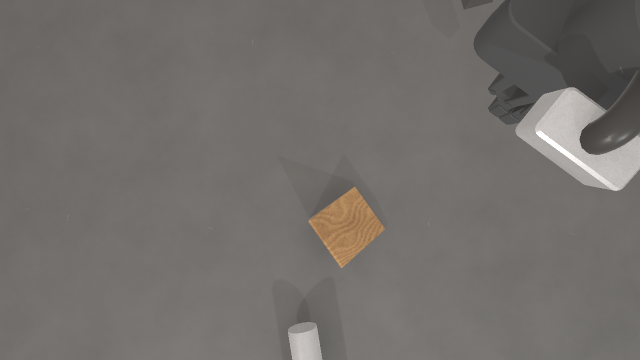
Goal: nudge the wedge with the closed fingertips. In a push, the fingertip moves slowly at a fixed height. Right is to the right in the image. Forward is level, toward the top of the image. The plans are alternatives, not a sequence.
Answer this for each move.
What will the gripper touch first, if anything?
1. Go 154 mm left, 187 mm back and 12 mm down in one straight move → Nothing
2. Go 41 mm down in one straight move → Nothing
